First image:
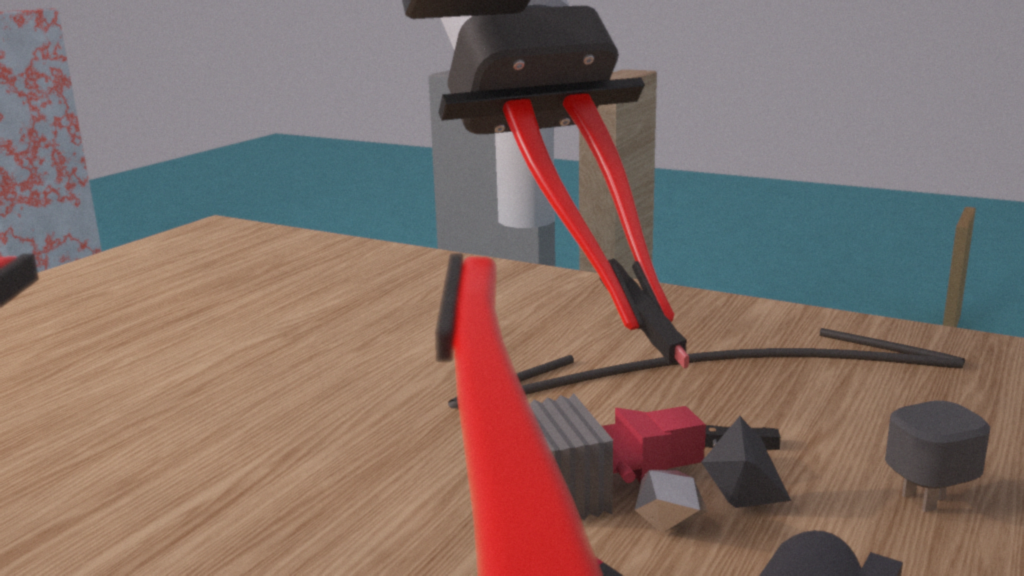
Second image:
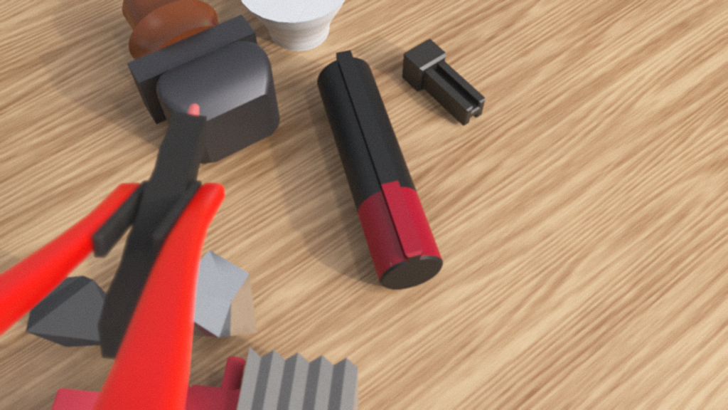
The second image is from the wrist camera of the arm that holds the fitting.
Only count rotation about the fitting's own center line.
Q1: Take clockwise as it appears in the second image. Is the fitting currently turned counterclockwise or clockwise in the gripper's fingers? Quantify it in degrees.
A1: 10° clockwise
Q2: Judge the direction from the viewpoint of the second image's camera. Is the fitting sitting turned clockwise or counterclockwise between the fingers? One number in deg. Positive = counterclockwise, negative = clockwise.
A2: -10
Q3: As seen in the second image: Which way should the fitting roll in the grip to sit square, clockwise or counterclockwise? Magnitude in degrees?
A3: 10° counterclockwise
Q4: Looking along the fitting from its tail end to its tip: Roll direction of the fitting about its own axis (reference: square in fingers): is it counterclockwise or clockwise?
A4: Clockwise
